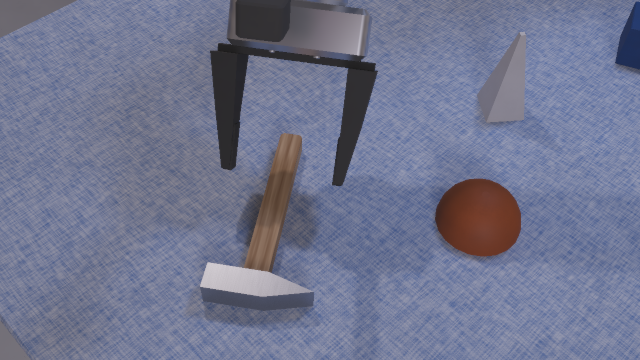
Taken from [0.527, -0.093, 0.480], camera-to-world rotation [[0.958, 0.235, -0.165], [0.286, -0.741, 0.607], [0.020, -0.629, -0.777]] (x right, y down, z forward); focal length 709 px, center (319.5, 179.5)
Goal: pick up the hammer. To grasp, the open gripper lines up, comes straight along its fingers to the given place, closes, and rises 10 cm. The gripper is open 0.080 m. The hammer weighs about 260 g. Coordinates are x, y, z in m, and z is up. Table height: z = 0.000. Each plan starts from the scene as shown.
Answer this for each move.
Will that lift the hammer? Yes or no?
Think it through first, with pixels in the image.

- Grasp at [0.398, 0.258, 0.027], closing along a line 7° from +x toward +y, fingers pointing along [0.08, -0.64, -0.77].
Open fingertips: [233, 166] and [328, 180]
Their height above the table: 0.027 m
Way in: clear.
Between the pads: nothing. They close 0.007 m short of it.
Answer: No

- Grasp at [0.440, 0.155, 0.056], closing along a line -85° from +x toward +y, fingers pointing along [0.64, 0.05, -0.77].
Open fingertips: [275, 319] and [302, 223]
Their height above the table: 0.056 m
Way in: clear.
Between the pads: nothing. They close 0.046 m to the side of it.
Answer: No
